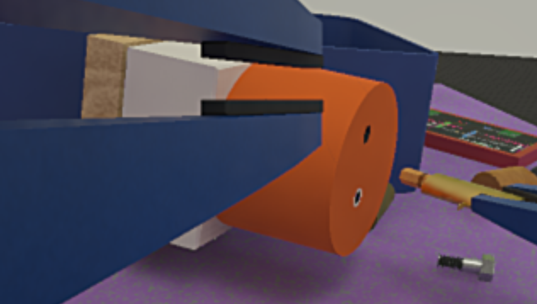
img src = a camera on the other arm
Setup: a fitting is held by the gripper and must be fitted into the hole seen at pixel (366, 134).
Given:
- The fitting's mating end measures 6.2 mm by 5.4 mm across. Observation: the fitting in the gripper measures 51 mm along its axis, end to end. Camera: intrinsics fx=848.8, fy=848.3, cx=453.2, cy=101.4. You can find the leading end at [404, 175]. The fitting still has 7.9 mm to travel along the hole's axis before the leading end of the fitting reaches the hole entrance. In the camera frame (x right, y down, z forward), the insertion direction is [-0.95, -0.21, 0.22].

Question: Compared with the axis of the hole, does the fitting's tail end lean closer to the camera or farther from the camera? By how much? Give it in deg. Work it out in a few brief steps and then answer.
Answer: If it were straight, the fitting would be seen about 75° from end-on
It's seen about 55° from end-on
Its tail end leans 75 - 55 = 20° closer to the camera, so its leading end points farther from the camera
Answer: 20° closer
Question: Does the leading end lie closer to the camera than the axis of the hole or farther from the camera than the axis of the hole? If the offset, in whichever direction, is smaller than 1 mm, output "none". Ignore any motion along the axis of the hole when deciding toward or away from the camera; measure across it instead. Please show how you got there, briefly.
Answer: Leading end at [404, 175], hole at [366, 134]
Gap along the axis ≈ 7.9 mm
Pushed straight in, it lands at [384, 170]
Its miss has a component of 25.9 px farther from the camera
Scale that way ≈ 0.81 px/mm
Offset = 25.9 / 0.81 = 32.0 mm
Answer: Farther
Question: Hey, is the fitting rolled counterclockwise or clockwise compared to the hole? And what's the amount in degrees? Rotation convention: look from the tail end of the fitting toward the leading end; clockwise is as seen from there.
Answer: Hard to tell from this view: probably between 18° clockwise and 30° counterclockwise. I'd look again from closer, or from another side.
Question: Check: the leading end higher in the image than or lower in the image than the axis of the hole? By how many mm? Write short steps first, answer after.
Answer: Leading end at [404, 175], hole at [366, 134]
Gap along the axis ≈ 7.9 mm
Pushed straight in, it lands at [384, 170]
Its miss has a component of 30.9 px down in the image
Scale that way ≈ 2.75 px/mm
Offset = 30.9 / 2.75 = 11.2 mm
Answer: 11.2 mm lower
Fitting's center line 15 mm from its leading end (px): [436, 185]
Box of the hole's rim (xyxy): [363, 125, 370, 143]
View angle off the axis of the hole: 72°
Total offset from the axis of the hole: 33.7 mm
